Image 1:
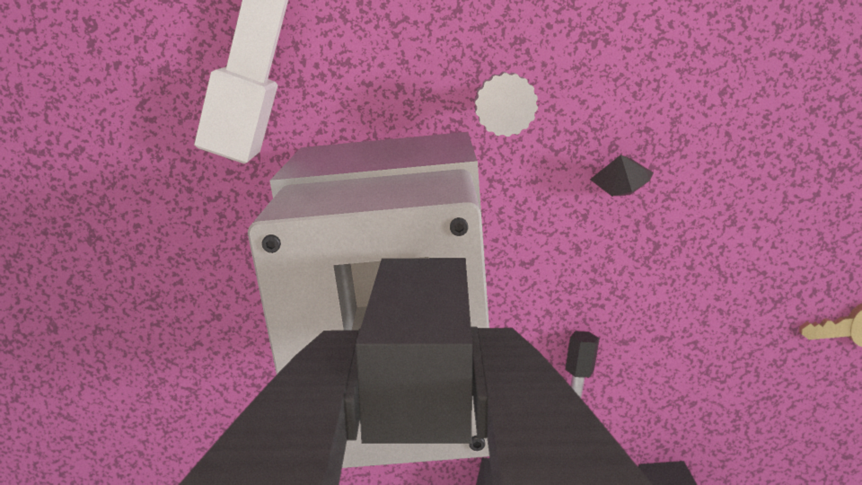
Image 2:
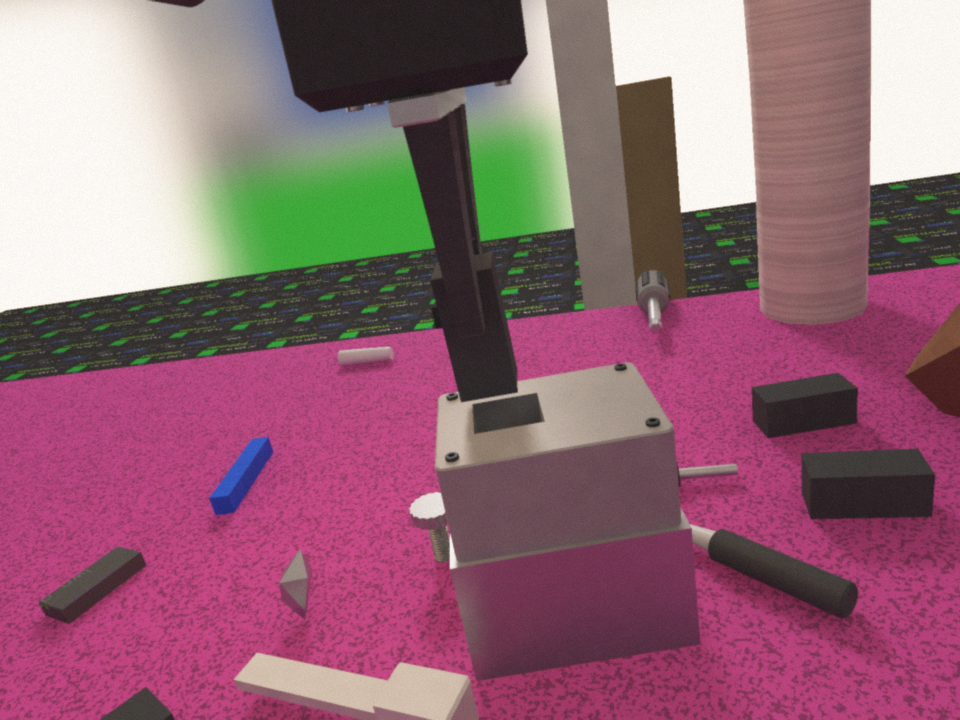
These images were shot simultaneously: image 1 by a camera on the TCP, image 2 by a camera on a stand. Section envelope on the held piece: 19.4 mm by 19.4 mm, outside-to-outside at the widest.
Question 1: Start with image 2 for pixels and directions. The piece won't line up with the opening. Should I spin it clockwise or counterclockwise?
Spin it 4° counterclockwise.
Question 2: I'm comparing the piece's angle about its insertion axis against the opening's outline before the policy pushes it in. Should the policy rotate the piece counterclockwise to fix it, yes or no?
Yes.
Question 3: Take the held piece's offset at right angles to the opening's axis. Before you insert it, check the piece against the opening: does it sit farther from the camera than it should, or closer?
Farther
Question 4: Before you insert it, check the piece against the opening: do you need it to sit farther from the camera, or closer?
Closer
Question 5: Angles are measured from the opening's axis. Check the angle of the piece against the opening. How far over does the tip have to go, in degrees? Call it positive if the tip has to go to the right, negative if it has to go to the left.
-2°
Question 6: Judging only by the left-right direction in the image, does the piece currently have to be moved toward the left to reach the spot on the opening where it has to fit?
No
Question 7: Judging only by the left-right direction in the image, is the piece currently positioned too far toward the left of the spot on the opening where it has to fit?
Yes
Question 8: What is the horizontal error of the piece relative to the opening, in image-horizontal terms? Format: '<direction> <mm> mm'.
left 4.0 mm
